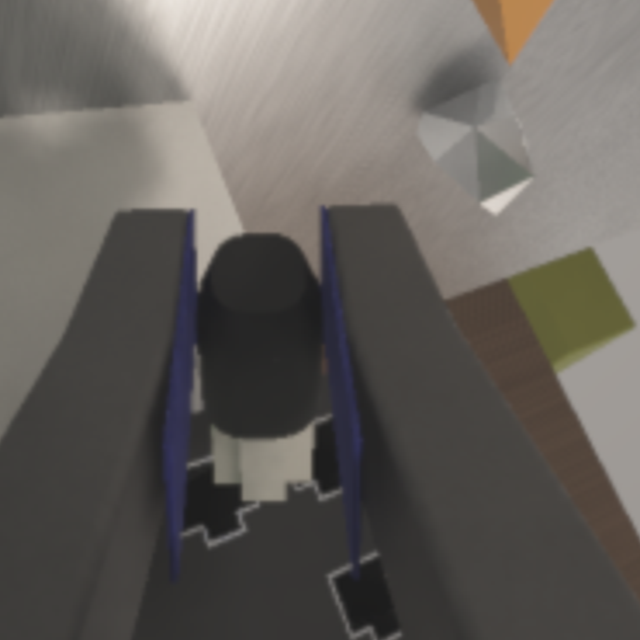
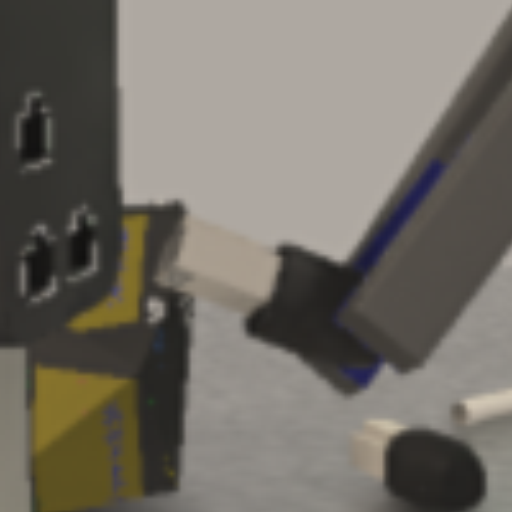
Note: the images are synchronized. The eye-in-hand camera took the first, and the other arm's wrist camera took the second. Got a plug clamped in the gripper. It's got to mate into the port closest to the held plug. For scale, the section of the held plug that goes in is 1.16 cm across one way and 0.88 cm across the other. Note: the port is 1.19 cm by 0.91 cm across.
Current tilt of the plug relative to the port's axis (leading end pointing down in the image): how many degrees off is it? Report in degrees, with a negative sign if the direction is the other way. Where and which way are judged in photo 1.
27

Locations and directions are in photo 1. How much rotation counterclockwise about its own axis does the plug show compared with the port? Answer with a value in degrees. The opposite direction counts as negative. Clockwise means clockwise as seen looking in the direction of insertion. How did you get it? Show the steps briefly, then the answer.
Across its leading end, its midline runs from x=215, y=459 to x=309, y=457
Matched to the port, that would run from x=220, y=480 to x=303, y=436
So it's rolled about 28° clockwise
Final answer: -28

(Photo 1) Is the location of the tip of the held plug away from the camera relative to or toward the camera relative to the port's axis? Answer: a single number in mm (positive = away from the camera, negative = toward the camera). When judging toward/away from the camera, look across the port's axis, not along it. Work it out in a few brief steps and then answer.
Photo 1: leading end at x=262, y=458, port at x=210, y=490
Photo 2: leading end at x=170, y=251, port at x=82, y=249
Let g be the gap along the axis, d the offset away from photo 1's camera, and s the offset downward in photo 1
s ≈ 0.0 mm
In photo 1 it looks 7.2 mm out along the axis: 0.54 g + 0.84 d = 7.2
In photo 2 it looks 12.9 mm out along the axis: 0.95 g - 0.3 d - 0.1 s = 12.9
Solving: g = 13.5 mm, d = -0.1 mm
Final answer: -0.1

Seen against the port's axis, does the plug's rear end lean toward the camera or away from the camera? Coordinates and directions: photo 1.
toward
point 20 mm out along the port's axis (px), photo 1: x=290, y=441
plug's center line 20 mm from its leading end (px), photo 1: x=260, y=357
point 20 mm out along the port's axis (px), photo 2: x=213, y=252
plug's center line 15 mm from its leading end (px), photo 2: x=263, y=288
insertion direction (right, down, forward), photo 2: [-0.95, -0.03, 0.32]
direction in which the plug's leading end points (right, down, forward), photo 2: [-0.92, -0.35, -0.15]
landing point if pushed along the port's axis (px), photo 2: x=82, y=249
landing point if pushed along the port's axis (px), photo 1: x=210, y=490

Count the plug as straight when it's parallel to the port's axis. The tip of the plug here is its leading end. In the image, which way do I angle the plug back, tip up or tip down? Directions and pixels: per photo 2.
Tip down

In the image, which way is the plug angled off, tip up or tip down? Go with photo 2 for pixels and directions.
Tip up
